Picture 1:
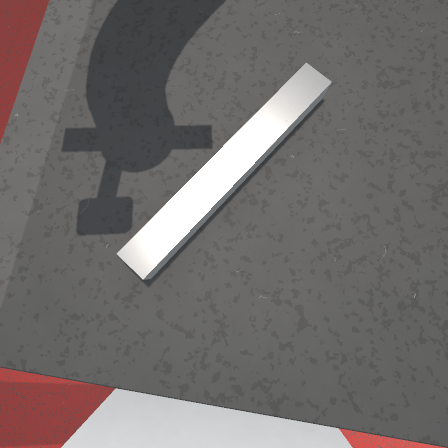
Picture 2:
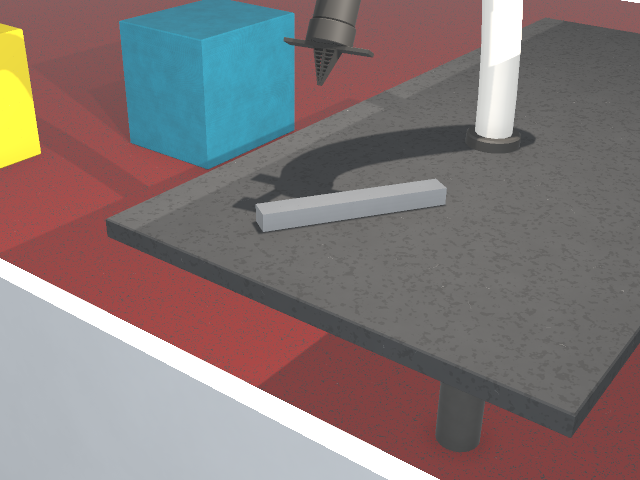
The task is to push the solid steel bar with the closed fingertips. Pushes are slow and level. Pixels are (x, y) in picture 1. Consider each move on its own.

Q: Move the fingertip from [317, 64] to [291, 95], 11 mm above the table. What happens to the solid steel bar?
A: It slides along with almost no turn.

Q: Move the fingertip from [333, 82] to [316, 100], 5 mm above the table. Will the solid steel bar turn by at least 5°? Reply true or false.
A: false

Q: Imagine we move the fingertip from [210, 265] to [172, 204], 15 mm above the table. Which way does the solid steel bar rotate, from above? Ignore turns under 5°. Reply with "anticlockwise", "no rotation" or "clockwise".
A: clockwise

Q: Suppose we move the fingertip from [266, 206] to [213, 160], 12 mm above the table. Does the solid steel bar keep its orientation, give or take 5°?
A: No

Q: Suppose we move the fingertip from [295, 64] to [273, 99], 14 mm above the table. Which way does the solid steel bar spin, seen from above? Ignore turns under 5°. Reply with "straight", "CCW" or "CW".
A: straight

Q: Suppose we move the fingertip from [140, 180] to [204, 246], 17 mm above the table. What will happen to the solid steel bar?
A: It slides, and turns counterclockwise by about 20° (seen from above).

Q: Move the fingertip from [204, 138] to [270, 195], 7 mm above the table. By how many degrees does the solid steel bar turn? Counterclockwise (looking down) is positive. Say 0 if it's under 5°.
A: -27

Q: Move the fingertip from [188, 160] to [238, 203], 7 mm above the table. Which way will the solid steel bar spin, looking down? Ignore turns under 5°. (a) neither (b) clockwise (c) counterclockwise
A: c

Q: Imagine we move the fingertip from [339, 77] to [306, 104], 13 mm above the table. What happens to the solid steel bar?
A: It slides along with almost no turn.
